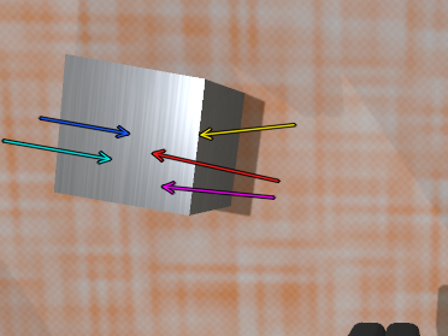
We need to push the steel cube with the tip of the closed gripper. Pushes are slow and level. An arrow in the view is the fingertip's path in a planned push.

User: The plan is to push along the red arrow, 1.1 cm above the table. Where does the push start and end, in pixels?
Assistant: From (278, 181) to (153, 153)

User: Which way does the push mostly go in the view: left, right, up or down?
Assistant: left

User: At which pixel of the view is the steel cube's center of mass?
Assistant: (157, 138)

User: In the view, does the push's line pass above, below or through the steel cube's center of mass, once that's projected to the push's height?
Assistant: Below it

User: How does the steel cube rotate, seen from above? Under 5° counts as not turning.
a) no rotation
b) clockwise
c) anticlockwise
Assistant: b
